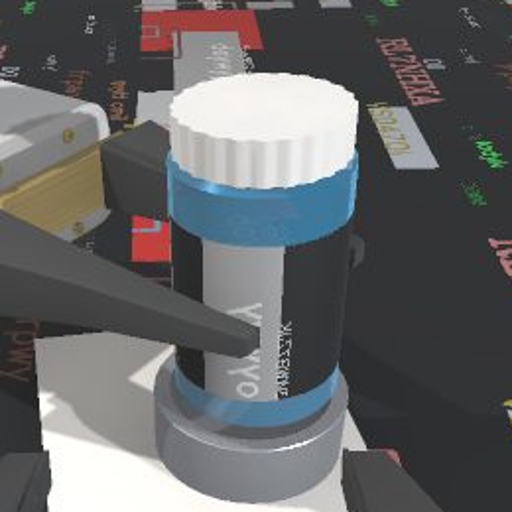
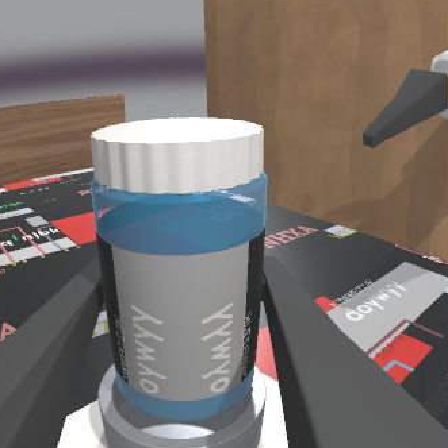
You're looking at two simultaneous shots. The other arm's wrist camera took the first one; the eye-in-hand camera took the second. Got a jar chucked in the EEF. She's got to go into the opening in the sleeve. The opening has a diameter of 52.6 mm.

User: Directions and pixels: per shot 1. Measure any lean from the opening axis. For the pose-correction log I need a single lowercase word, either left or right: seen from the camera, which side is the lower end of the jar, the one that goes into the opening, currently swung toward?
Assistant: right
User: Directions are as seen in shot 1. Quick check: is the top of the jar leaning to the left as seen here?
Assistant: Yes.
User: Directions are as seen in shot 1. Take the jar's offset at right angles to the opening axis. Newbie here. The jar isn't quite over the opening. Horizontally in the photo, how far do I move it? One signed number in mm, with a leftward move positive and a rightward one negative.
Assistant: +2 mm
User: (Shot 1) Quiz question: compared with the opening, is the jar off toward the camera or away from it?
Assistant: Toward it
